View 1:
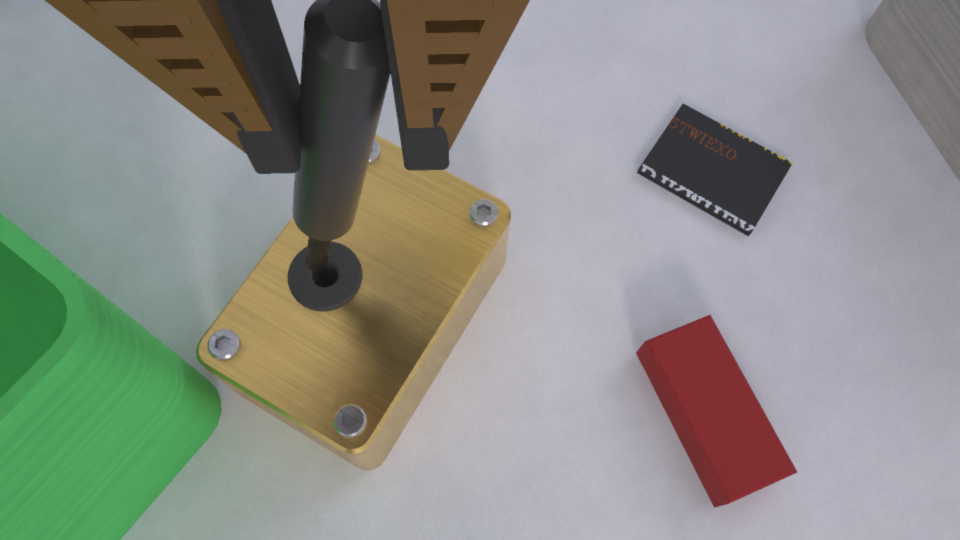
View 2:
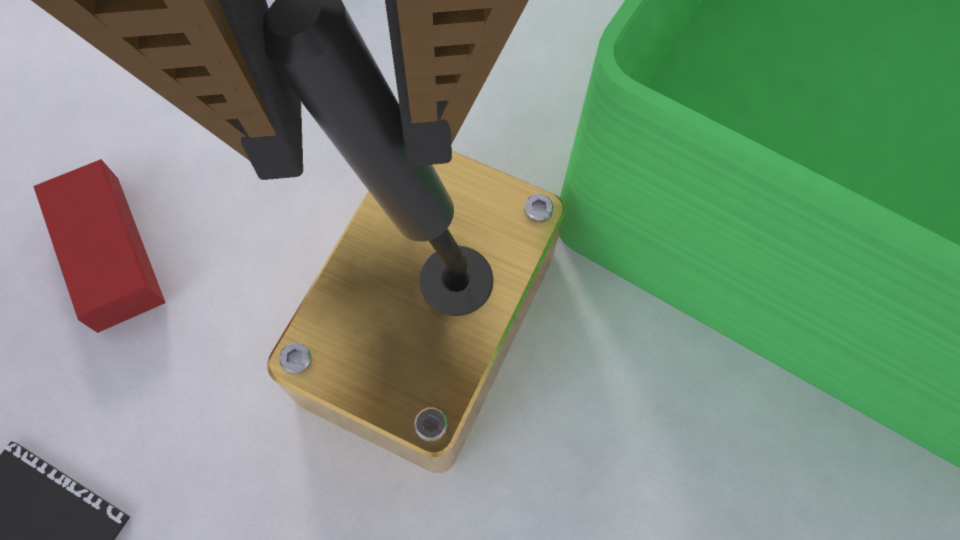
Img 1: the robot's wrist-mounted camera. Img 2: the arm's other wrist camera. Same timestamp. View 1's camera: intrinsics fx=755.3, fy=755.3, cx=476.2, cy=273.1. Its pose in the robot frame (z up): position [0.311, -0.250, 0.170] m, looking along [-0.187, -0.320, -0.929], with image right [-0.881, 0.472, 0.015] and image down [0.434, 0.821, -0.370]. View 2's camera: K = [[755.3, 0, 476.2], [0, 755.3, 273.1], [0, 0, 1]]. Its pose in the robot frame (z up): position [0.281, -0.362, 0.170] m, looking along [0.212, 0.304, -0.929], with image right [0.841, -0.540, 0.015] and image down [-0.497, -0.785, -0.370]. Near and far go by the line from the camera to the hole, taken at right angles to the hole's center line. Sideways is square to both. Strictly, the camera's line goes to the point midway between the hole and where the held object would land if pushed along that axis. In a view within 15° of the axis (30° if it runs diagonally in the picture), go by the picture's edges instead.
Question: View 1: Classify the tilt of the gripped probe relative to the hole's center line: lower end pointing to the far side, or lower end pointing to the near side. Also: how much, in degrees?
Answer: Far side, 7°
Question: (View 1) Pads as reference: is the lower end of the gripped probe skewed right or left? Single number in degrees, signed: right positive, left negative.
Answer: -13
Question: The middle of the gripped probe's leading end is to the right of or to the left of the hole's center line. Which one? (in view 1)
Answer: Left
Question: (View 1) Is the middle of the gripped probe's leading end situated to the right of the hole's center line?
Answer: No
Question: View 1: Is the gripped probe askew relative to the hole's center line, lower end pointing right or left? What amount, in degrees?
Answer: Left, 11°
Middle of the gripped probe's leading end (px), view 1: (314, 272)
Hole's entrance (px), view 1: (324, 274)
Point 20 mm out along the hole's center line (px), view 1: (305, 232)
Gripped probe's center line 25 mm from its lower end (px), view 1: (322, 222)
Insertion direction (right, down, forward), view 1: [-0.02, 0.37, 0.93]
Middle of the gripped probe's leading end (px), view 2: (464, 275)
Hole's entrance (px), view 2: (456, 278)
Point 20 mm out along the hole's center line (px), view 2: (455, 238)
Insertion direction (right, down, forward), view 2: [-0.02, 0.37, 0.93]
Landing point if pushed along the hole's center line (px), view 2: (464, 277)
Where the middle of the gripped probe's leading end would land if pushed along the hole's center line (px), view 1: (316, 274)
